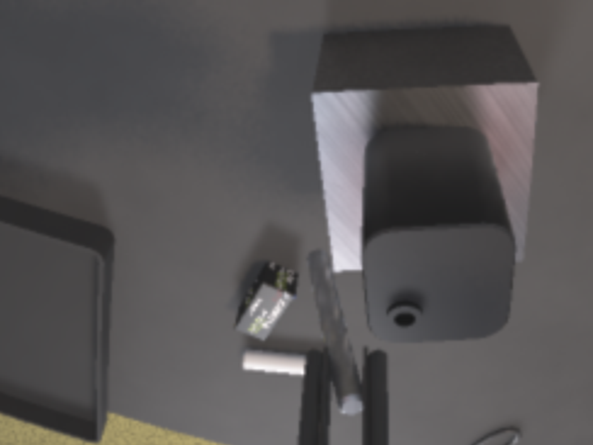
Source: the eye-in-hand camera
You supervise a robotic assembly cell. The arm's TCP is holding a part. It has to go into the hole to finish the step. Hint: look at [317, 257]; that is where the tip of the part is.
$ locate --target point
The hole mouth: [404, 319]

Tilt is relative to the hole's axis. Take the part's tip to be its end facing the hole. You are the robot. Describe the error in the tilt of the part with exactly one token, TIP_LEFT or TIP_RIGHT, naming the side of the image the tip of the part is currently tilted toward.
TIP_LEFT
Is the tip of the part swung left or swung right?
It's swung left.
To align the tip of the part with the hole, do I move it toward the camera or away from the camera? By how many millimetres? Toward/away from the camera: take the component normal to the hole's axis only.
away, 30 mm
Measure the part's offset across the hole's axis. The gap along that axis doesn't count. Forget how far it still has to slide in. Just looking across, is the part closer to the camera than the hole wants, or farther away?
closer
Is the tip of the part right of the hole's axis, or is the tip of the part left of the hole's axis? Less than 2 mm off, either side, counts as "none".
left
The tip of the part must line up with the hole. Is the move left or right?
right
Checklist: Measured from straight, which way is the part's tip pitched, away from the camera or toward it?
The tip is pitched 7° away from the camera.
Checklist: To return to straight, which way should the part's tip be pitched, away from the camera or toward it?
The tip should be pitched 7° toward the camera.
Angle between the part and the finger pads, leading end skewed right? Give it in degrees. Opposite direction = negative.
-11
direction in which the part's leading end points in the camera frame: [-0.20, -0.44, 0.87]
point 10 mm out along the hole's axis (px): [405, 346]
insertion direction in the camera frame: [0.01, -0.55, 0.84]
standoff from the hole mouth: 8 mm
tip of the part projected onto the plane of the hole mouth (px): [319, 235]
